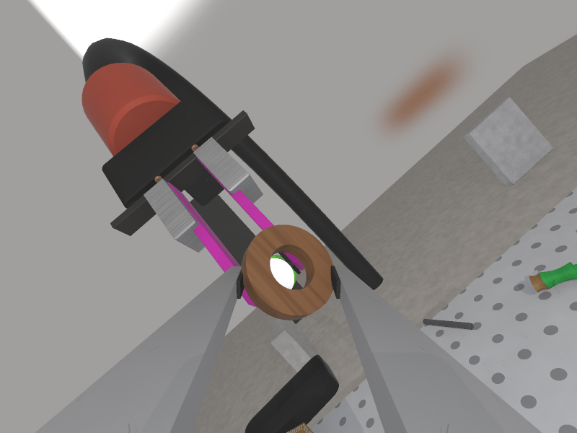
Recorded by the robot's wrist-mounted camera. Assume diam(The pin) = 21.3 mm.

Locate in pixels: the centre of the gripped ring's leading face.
(285, 273)
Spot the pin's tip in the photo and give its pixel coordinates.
(274, 278)
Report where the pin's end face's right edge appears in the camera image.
(294, 278)
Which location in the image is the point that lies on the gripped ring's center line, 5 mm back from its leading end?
(289, 269)
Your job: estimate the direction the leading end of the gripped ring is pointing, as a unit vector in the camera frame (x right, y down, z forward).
[-0.37, 0.51, 0.77]
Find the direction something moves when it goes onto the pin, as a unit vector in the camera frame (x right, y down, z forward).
[0.00, 0.15, 0.99]
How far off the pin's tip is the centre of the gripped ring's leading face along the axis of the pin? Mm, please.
Hard to tell when looking along the axis: roughly 5 to 22 mm. A side view would settle it.
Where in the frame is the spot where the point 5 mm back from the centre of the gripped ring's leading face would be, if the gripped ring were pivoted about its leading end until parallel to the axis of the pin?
(285, 273)
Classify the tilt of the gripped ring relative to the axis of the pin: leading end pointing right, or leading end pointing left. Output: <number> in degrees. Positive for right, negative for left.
-22
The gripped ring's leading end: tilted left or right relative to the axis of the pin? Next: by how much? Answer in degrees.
Left, 22°
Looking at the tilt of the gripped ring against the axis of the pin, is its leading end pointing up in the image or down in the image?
Down
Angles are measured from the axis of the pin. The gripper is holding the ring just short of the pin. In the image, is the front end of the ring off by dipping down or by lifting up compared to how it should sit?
down
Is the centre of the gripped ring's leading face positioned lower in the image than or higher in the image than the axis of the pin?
Higher
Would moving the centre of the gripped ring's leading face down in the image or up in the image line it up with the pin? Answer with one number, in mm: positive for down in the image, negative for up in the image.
3.3
